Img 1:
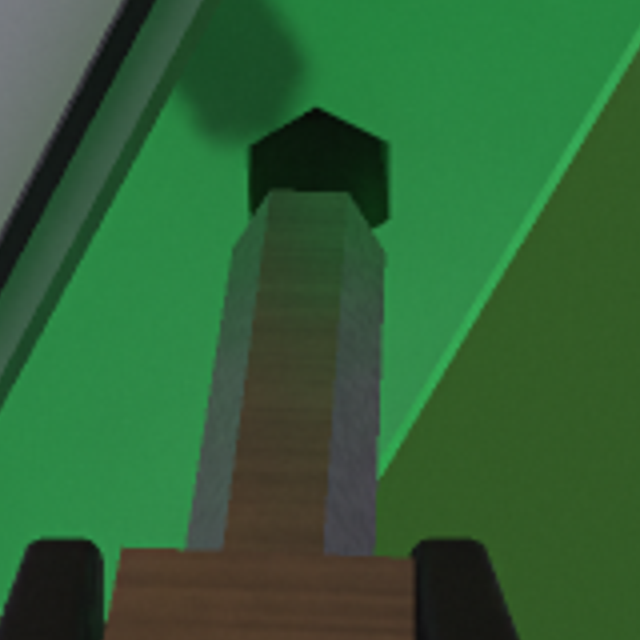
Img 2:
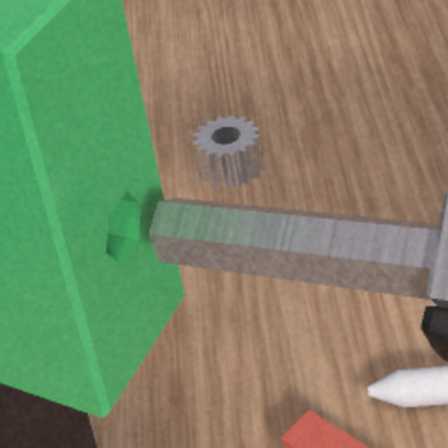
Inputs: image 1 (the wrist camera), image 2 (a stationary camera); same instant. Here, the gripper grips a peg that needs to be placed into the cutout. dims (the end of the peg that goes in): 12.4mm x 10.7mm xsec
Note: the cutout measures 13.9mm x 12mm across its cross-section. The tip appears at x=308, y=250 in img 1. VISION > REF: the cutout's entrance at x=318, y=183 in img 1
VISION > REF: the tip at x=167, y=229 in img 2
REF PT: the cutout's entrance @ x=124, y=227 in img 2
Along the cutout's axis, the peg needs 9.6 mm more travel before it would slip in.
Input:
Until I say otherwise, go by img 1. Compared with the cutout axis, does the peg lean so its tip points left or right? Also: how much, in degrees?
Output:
4.0° right
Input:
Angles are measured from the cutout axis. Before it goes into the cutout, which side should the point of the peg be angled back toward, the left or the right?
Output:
It should be angled back toward the left.
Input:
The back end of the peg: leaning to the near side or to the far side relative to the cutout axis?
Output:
Far side
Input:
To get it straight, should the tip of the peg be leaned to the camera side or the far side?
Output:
Lean it 6.7° to the far side.
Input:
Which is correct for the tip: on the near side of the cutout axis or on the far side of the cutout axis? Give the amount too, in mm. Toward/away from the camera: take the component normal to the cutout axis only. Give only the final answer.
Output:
2 mm to the far side
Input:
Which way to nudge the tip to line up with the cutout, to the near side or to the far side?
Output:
Near side
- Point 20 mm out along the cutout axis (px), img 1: x=324, y=276
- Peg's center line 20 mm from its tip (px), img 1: x=295, y=383
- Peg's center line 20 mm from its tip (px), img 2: x=267, y=241
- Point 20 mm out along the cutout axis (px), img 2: x=221, y=251
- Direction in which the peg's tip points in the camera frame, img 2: [-0.80, 0.02, 0.59]
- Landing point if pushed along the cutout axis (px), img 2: x=121, y=218
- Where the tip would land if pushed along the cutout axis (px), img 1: x=306, y=207
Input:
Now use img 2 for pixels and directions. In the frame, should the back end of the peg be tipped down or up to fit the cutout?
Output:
down
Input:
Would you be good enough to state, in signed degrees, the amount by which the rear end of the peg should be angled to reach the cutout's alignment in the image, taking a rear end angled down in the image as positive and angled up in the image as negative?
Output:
+5.4°
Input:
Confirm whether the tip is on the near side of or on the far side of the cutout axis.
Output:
Near side
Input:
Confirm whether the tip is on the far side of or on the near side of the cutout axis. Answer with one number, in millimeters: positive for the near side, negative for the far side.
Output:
2
